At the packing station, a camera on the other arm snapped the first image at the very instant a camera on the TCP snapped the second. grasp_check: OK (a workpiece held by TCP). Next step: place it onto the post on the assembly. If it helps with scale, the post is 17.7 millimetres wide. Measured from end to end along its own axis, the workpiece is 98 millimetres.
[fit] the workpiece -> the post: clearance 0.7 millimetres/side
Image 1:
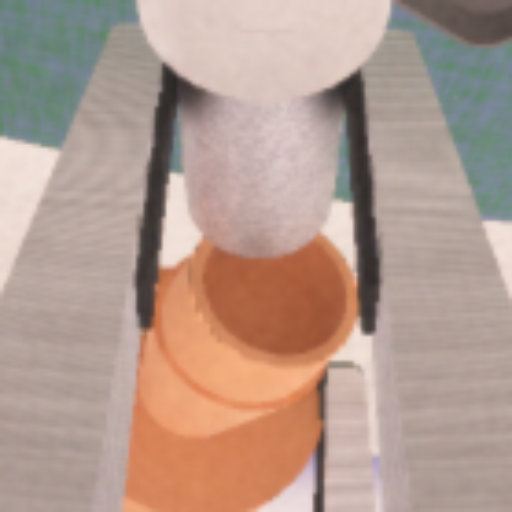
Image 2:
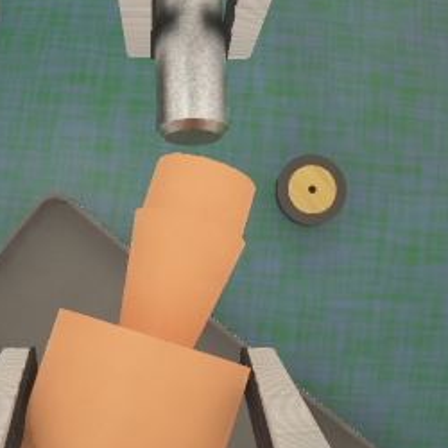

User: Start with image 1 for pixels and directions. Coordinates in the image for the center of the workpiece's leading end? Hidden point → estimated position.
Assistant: (276, 287)
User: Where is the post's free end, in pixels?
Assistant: (259, 200)
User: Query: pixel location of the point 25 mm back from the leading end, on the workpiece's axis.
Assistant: (217, 357)
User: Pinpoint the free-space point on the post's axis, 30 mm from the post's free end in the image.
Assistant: (257, 294)
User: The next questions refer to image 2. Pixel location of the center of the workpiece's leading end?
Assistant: (206, 175)
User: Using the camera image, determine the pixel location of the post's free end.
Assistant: (192, 137)
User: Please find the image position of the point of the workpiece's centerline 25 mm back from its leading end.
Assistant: (173, 281)
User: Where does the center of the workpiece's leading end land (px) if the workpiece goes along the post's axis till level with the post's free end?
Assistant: (205, 129)
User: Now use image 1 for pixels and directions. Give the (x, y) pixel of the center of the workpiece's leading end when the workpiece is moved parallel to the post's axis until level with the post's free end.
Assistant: (278, 252)
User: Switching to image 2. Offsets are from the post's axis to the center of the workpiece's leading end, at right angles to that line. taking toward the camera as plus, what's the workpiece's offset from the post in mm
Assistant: +7 mm
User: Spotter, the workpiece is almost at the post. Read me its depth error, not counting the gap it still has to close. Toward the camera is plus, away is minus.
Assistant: +7 mm
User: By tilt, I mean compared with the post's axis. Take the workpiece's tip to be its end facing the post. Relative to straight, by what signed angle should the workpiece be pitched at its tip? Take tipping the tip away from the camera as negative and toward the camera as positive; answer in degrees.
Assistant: +5°
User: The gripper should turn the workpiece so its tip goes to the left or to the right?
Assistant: So the tip goes to the left.
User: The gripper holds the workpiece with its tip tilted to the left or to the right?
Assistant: The tip is tilted to the right.
